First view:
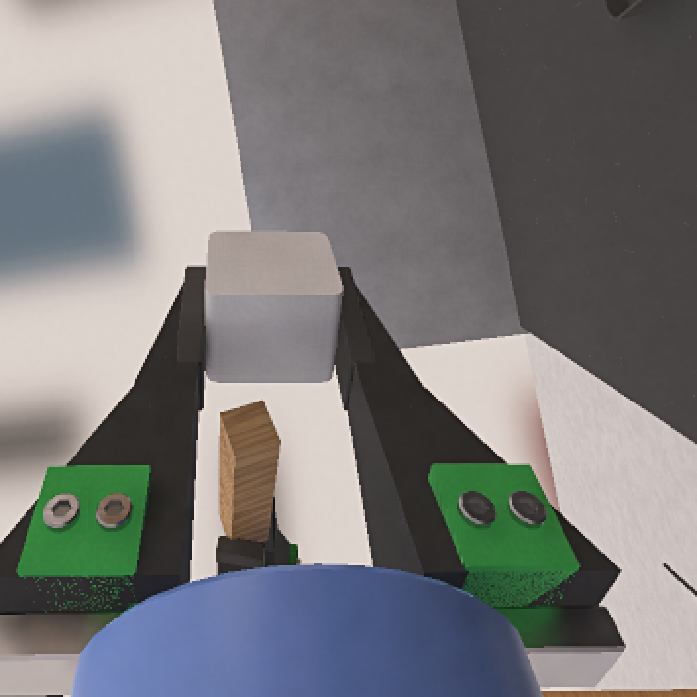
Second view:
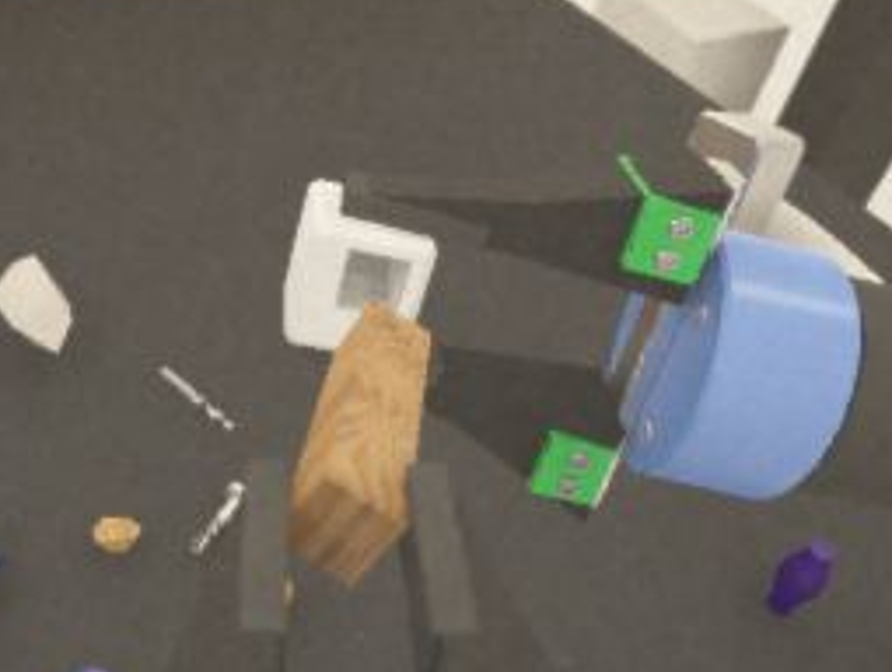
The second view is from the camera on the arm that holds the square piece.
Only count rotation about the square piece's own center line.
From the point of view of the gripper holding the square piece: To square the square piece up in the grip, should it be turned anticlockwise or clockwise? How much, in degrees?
Anticlockwise, 30°
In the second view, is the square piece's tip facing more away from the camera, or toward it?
Away
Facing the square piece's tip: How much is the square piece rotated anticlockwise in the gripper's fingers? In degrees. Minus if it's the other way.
30
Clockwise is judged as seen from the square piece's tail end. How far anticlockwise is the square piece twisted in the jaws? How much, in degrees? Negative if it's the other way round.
-30
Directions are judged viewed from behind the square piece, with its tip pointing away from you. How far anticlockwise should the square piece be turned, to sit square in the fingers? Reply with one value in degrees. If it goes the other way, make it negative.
30
